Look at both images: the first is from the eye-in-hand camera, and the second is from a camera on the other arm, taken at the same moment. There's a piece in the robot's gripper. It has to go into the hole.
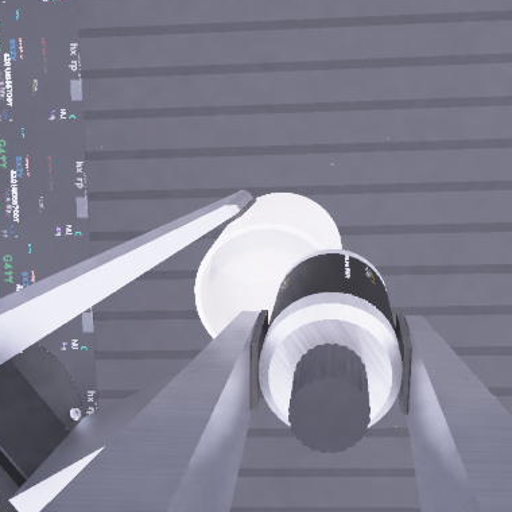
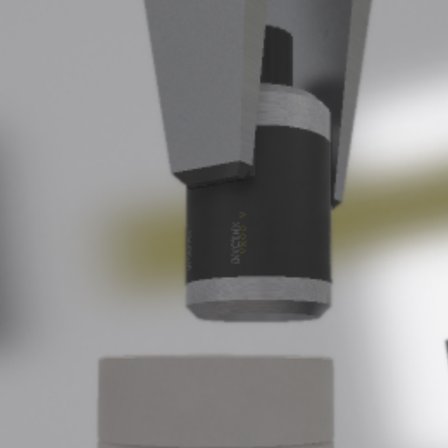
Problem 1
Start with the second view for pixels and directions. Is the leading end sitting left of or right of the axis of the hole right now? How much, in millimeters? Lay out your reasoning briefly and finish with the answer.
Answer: Leading end at (258, 318), hole at (216, 357)
Gap along the axis ≈ 7.1 mm
Pushed straight in, it lands at (258, 359)
Its miss has a component of 42.4 px right
Scale that way ≈ 6.13 px/mm
Offset = 42.4 / 6.13 = 6.9 mm
=> 6.9 mm right
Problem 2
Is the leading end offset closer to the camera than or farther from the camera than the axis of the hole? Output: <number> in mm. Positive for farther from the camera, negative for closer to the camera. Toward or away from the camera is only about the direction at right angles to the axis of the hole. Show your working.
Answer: The second view: leading end at (258, 318), hole at (216, 357)
The first view: leading end at (332, 298), hole at (268, 295)
Let g be the gap along the axis, d the offset away from the second view's camera, and s the offset to the right in the second view
s ≈ 6.9 mm
In the second view it looks 6.8 mm out along the axis: 1.0 g - 0.02 d = 6.8
In the first view it looks -3.5 mm out along the axis: 0.36 g - 0.72 d + 0.6 s = -3.5
Solving: g = 7.1 mm, d = 14.2 mm
=> 14.2
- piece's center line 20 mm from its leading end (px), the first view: (331, 334)
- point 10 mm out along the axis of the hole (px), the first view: (263, 310)
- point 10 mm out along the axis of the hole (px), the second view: (216, 292)
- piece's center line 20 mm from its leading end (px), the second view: (258, 204)
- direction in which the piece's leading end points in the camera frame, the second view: [0.00, 1.00, -0.08]
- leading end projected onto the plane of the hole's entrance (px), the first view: (332, 288)
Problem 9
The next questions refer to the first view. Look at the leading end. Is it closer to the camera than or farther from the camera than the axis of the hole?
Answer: closer
